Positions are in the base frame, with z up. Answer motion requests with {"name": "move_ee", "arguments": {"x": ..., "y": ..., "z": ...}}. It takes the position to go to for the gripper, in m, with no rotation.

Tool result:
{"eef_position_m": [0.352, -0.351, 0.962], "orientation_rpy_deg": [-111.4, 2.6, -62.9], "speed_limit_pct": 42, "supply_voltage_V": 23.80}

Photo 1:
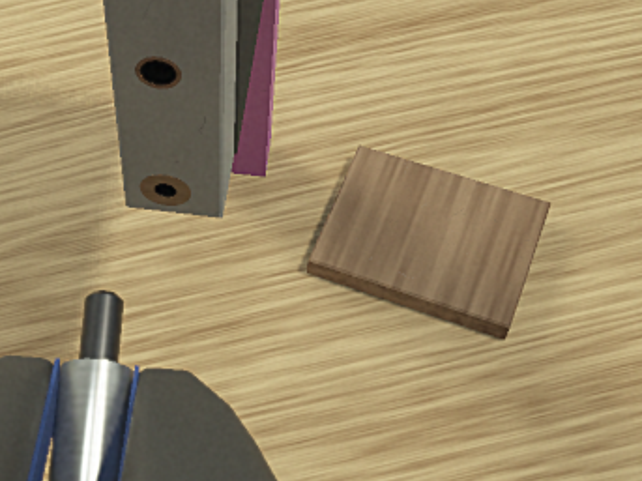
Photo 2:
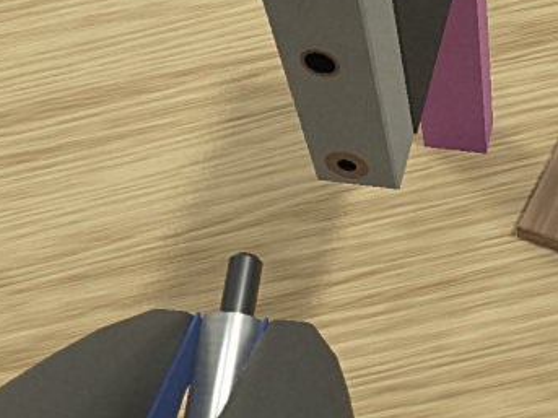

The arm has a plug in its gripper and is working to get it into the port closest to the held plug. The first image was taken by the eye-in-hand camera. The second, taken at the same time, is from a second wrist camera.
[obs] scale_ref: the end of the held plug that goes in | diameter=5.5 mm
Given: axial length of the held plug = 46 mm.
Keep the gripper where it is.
{"name": "move_ee", "arguments": {"x": 0.352, "y": -0.351, "z": 0.962}}
